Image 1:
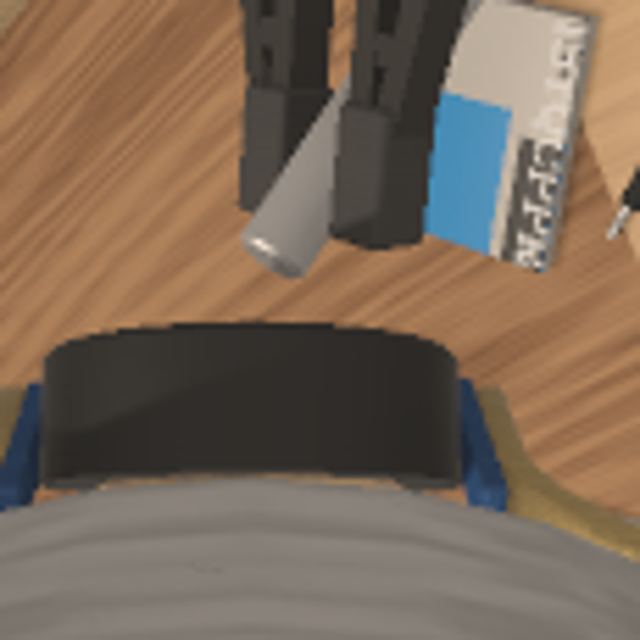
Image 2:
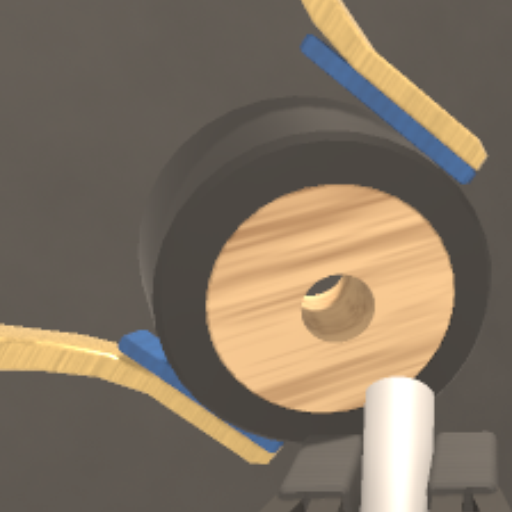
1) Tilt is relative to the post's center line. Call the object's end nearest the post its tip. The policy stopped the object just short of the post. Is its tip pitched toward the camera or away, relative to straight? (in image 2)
Its tip is pitched toward the camera.
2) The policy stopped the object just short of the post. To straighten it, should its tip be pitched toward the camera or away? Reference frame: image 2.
Its tip should be pitched away from the camera.
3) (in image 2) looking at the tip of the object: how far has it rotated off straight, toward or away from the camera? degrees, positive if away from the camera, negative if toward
-28°
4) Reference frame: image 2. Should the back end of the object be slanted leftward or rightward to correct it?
It should be slanted rightward.
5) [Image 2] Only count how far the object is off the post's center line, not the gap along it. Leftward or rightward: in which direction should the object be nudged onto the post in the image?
Rightward
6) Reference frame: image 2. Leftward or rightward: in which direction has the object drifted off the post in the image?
Leftward
